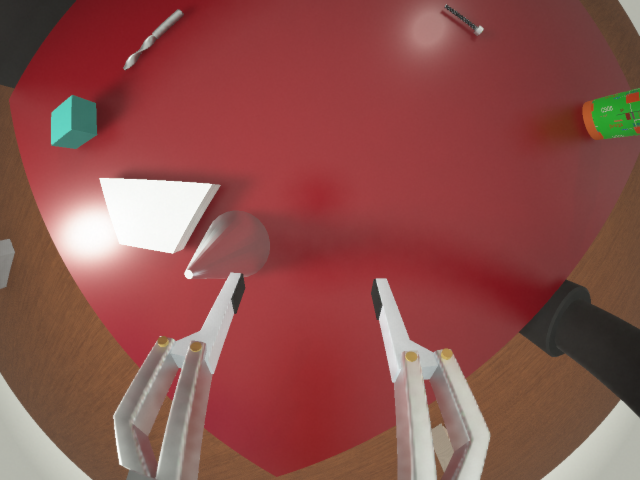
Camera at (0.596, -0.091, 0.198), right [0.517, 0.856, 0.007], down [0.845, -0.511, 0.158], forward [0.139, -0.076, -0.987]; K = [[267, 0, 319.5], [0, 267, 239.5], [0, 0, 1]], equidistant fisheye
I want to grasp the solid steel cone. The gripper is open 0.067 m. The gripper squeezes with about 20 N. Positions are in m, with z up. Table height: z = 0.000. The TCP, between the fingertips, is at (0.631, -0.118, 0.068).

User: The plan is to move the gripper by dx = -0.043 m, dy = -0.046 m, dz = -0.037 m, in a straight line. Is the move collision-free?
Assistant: No

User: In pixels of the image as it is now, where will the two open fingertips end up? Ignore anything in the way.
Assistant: (176, 244) and (266, 248)

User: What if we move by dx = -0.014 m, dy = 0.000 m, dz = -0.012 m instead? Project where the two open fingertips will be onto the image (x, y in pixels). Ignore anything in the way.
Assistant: (236, 254) and (356, 259)

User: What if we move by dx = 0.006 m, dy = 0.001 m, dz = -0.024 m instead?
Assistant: (261, 275) and (370, 279)

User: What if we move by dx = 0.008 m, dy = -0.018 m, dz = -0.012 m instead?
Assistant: (233, 299) and (347, 305)

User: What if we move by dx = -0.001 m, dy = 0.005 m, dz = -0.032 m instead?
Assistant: (263, 260) and (368, 264)
